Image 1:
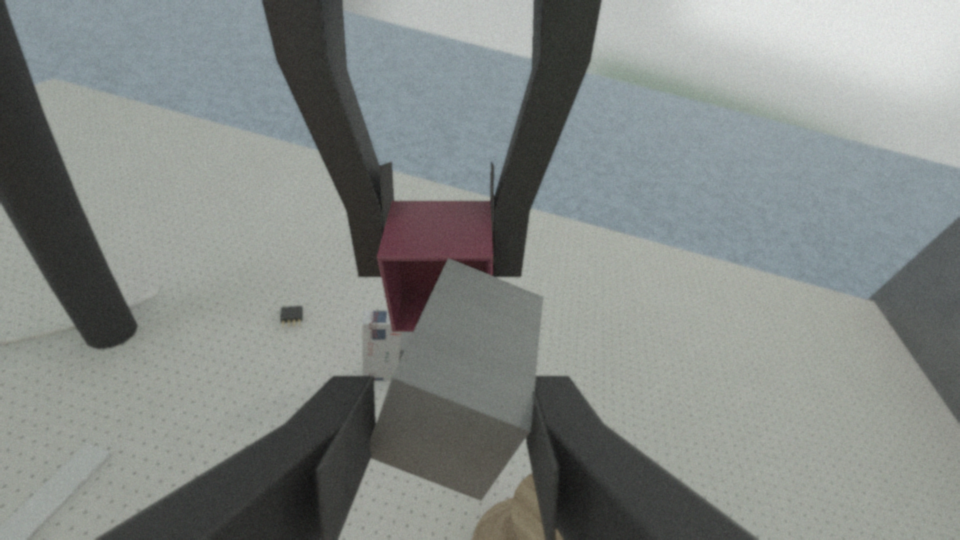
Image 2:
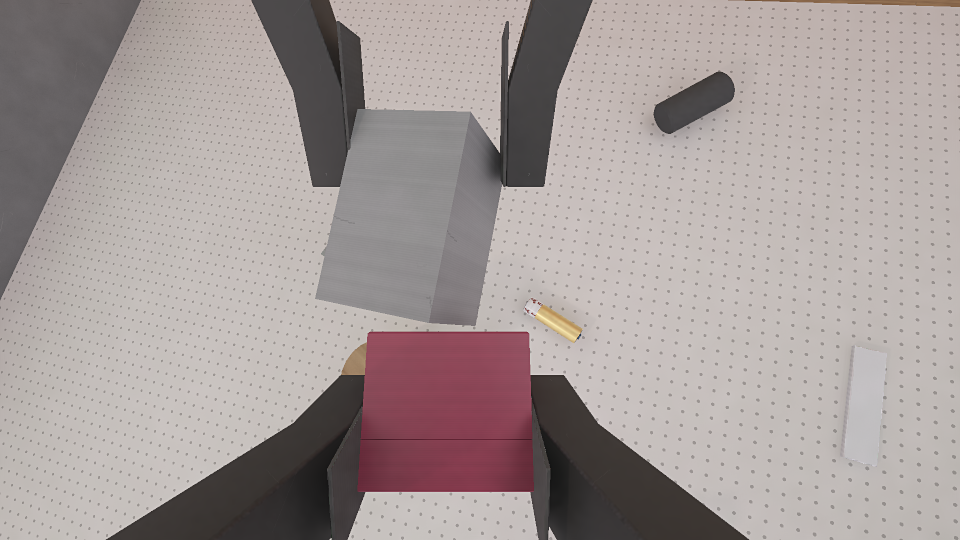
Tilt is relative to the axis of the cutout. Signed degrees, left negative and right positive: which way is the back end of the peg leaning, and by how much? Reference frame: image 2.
+10°

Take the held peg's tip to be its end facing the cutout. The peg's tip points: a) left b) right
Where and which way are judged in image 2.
a

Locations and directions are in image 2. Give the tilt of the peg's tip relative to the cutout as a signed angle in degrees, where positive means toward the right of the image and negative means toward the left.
-10°

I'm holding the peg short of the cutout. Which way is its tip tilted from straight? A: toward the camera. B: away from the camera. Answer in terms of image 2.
B

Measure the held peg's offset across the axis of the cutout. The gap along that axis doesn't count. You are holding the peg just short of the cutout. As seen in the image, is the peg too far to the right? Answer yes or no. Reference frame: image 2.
No

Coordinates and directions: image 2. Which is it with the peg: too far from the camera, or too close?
Too far from the camera, 1.8 mm.

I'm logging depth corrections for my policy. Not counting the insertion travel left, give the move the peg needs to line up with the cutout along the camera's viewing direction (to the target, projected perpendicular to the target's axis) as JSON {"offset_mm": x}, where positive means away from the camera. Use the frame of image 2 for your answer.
{"offset_mm": -1.8}

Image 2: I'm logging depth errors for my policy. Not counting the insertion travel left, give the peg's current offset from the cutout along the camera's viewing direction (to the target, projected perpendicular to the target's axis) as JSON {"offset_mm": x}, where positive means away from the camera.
{"offset_mm": 1.8}
